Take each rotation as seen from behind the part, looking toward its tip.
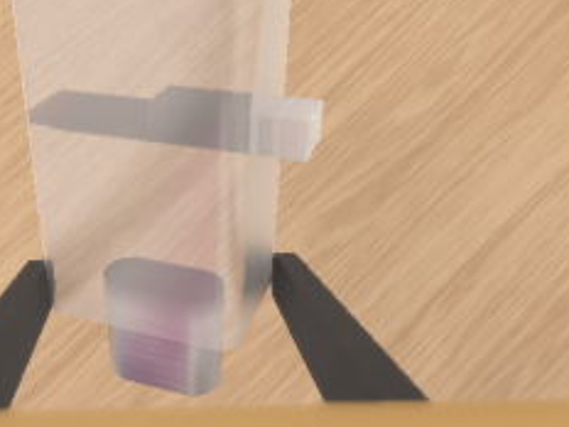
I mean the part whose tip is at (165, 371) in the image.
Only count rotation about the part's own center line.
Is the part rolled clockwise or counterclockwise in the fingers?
Clockwise
